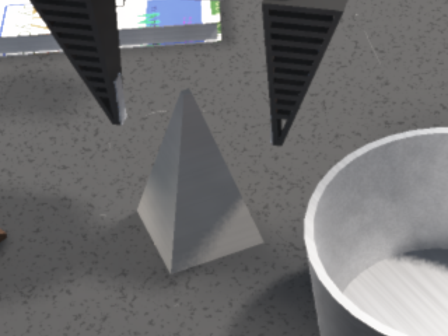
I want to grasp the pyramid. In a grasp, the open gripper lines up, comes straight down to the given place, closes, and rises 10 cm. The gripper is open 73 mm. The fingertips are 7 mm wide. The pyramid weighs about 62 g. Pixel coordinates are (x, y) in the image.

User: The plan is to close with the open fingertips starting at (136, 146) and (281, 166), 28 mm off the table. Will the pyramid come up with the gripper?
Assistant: No
